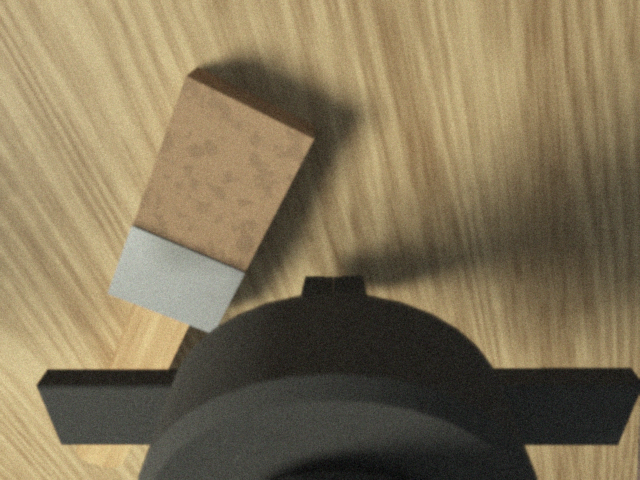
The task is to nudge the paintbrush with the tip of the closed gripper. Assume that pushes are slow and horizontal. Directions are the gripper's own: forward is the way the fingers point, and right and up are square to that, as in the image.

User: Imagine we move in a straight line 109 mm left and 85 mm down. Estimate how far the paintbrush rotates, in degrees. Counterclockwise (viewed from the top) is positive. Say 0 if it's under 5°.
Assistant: -11

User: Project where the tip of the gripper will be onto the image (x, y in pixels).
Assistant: (63, 465)

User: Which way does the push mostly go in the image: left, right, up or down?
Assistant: left
